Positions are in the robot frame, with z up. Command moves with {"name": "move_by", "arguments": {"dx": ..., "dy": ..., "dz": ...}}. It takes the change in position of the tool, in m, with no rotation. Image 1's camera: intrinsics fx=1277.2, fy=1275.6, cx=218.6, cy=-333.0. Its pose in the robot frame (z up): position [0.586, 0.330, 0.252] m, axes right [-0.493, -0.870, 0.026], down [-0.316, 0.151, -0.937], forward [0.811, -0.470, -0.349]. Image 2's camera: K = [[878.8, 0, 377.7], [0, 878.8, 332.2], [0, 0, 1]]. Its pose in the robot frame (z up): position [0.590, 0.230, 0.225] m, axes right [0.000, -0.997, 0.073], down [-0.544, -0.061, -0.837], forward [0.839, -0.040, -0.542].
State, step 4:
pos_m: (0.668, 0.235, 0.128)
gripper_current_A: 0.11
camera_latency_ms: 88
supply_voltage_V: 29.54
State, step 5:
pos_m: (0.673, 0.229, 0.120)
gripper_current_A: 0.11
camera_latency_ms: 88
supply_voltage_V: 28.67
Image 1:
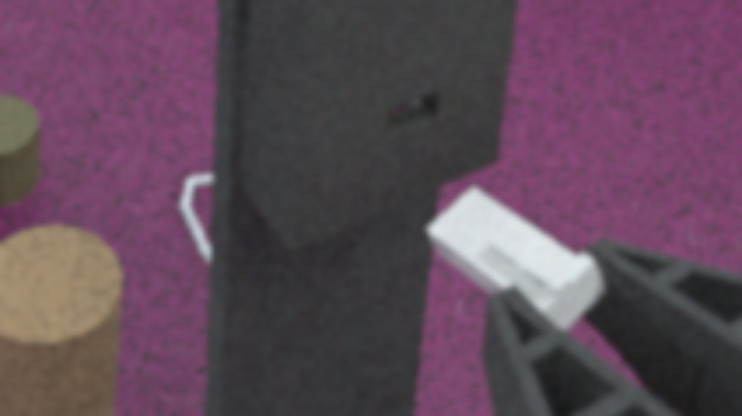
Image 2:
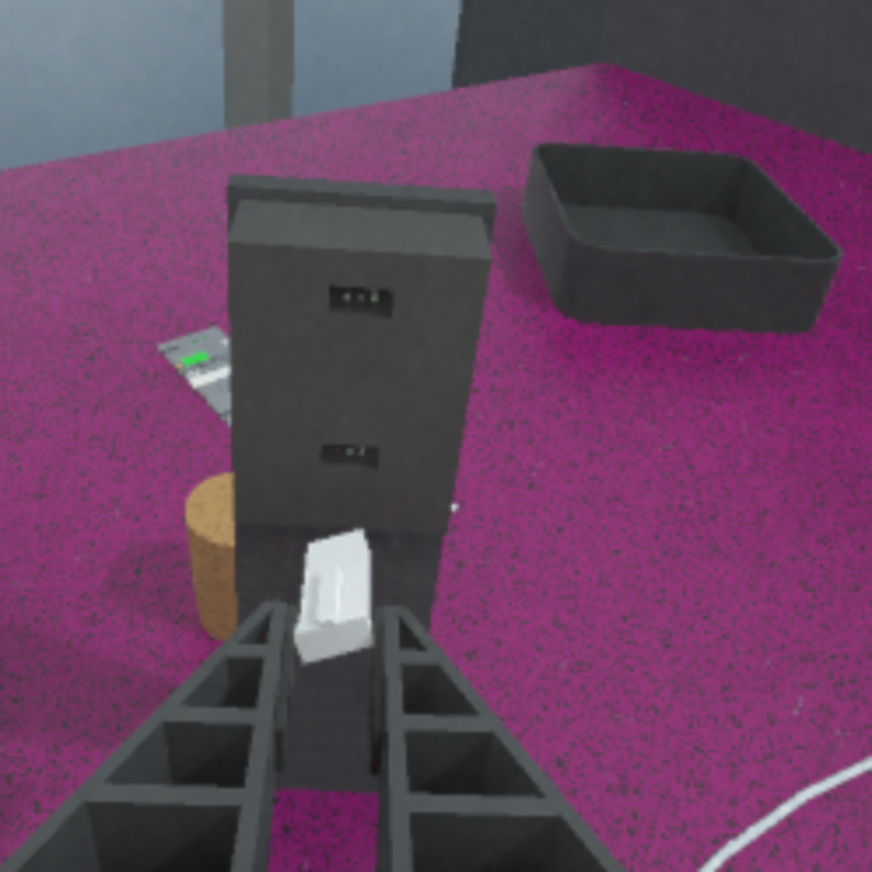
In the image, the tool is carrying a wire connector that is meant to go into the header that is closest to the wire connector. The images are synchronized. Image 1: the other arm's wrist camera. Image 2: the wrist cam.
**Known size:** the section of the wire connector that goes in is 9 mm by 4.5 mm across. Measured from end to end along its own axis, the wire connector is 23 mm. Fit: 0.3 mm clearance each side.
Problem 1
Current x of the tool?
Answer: 0.673 m
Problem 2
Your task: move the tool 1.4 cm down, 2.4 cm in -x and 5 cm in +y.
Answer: {"name": "move_by", "arguments": {"dx": -0.024, "dy": 0.050, "dz": -0.014}}
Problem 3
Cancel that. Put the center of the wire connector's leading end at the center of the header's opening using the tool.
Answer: {"name": "move_by", "arguments": {"dx": 0.012, "dy": -0.001, "dz": 0.009}}
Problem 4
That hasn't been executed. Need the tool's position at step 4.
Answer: (0.668, 0.235, 0.128)
